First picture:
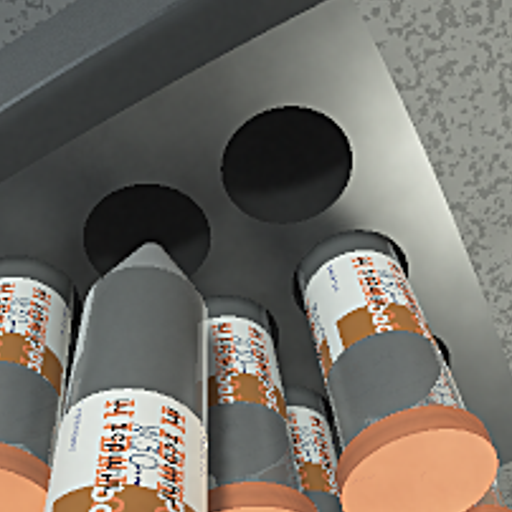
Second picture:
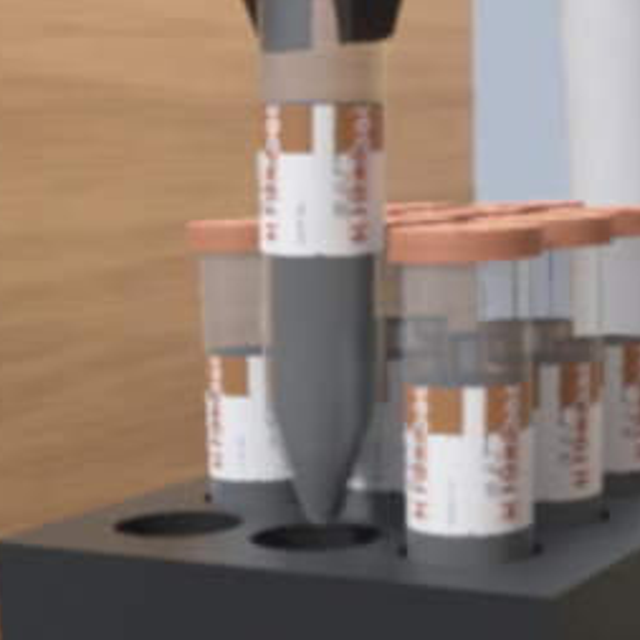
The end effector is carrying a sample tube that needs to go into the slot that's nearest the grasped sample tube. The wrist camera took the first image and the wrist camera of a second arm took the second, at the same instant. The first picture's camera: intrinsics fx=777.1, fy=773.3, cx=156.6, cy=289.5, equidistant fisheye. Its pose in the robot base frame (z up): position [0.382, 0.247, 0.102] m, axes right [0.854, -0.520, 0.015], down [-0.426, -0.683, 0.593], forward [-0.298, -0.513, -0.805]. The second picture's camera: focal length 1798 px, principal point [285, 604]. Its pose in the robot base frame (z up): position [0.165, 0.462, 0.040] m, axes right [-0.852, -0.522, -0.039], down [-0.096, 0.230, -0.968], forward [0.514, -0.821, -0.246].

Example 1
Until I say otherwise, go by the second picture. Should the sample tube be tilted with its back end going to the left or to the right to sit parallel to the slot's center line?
left

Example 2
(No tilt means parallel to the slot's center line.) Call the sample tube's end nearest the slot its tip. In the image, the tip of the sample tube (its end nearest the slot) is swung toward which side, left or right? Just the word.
left

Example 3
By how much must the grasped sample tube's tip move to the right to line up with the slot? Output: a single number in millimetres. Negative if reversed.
-1.4

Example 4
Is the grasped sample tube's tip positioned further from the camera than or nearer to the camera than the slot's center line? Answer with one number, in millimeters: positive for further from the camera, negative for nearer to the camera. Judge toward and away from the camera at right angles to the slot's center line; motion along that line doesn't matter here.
1.7

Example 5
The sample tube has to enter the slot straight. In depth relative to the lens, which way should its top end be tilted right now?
Away from the lens

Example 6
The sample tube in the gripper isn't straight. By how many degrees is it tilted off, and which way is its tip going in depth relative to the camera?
3°, tip away from the camera
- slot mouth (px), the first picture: [147, 239]
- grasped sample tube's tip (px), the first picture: [151, 254]
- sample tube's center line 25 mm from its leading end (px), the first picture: [143, 332]
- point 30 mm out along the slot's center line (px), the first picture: [147, 332]
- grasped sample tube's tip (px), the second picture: [323, 520]
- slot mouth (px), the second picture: [317, 536]
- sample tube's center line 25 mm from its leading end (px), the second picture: [323, 391]
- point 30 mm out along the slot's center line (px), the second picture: [311, 379]
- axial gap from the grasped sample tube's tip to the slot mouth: 2.6 mm
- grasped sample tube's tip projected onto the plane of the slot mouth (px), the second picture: [324, 534]
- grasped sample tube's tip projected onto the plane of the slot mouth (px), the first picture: [151, 247]
